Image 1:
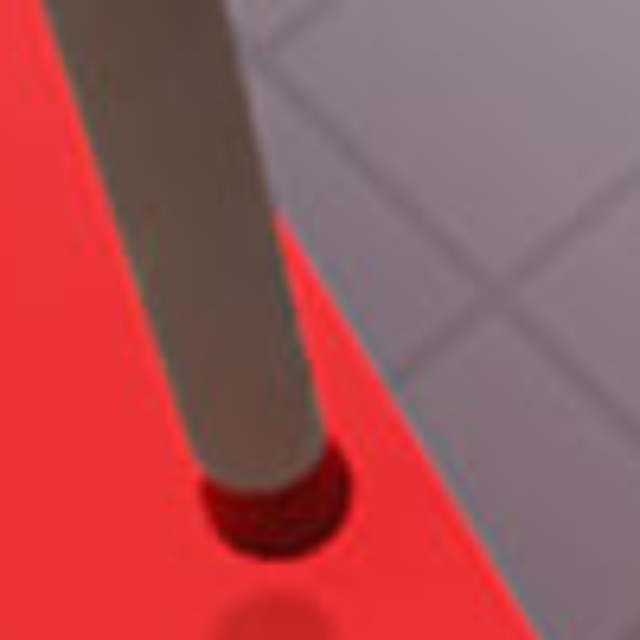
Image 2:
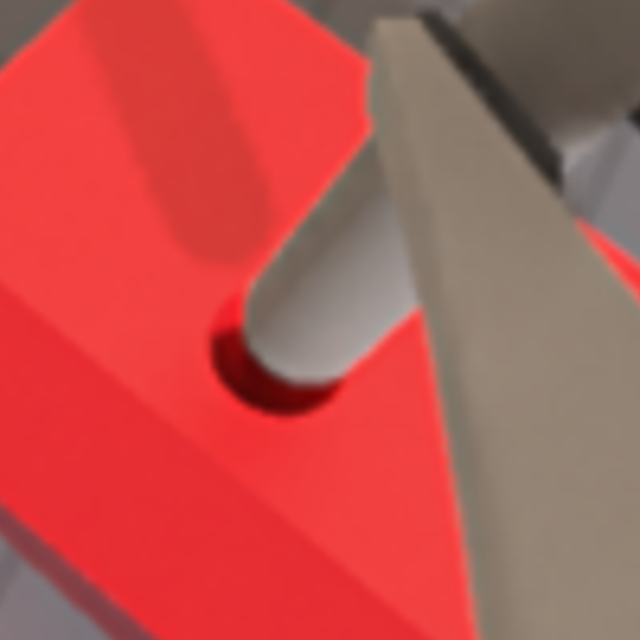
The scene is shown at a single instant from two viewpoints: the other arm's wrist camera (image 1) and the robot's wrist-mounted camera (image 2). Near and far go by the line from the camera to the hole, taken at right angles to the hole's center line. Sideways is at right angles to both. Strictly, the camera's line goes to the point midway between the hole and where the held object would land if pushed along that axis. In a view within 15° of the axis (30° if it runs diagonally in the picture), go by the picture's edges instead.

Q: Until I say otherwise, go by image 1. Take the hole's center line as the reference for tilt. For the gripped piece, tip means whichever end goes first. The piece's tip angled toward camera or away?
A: toward

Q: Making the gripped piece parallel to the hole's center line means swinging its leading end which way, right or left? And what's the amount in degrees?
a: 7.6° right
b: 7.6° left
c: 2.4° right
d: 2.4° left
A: a

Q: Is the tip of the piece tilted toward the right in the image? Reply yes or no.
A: no

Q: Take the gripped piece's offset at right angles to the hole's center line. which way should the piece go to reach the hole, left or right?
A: left

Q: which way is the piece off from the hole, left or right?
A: right

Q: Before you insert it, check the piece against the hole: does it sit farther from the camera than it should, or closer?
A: Farther

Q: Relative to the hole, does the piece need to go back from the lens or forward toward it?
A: Forward toward the lens, 1.1 mm.
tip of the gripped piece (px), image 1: x=255, y=428
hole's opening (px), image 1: x=277, y=490
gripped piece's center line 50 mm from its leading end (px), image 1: x=148, y=51
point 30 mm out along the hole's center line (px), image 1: x=196, y=360
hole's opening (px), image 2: x=278, y=350
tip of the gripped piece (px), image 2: x=306, y=318
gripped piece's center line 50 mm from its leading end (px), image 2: x=468, y=143
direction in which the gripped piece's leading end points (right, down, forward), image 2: [0.00, 0.33, 0.95]
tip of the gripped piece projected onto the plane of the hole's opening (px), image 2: x=280, y=366
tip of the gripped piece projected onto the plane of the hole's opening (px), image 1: x=282, y=473

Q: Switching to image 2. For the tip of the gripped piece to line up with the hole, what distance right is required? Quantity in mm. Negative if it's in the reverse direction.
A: -0.8

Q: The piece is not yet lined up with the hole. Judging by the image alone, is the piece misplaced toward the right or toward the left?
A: Toward the right

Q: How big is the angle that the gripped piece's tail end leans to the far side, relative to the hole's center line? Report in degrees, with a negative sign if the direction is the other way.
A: -8.7

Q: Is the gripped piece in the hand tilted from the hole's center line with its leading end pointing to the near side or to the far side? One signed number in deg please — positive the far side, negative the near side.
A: 8.7
